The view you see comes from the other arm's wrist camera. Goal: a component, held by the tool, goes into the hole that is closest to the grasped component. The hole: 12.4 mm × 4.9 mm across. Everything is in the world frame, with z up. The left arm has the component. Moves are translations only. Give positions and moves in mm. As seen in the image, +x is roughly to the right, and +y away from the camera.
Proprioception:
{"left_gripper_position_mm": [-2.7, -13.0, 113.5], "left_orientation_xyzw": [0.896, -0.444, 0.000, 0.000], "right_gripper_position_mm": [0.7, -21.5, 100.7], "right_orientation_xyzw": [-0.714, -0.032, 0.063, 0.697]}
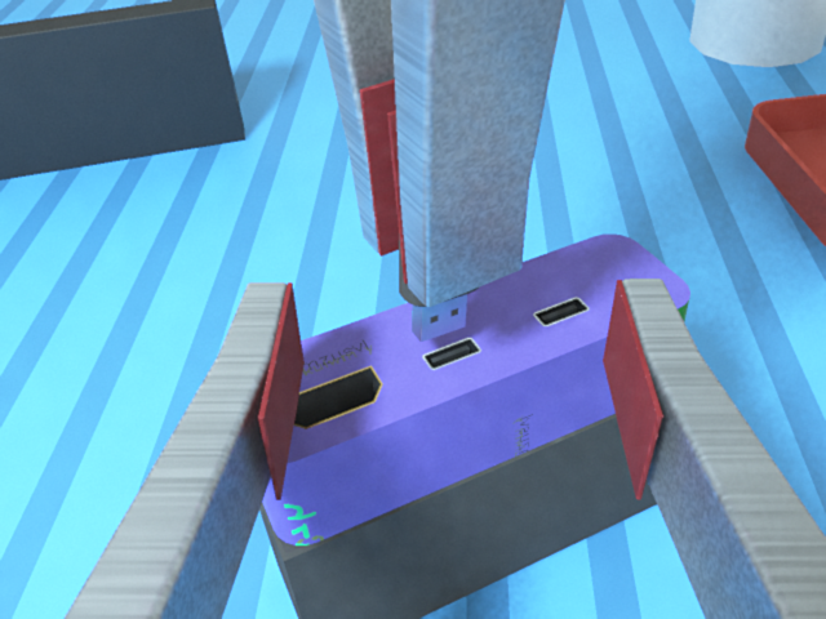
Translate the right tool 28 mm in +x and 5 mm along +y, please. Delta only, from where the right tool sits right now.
[28.0, 5.0, 0.0]
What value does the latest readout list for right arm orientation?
[-0.714, -0.032, 0.063, 0.697]
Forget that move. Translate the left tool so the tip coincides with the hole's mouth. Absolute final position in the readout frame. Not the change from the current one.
[0.2, -13.7, 106.7]
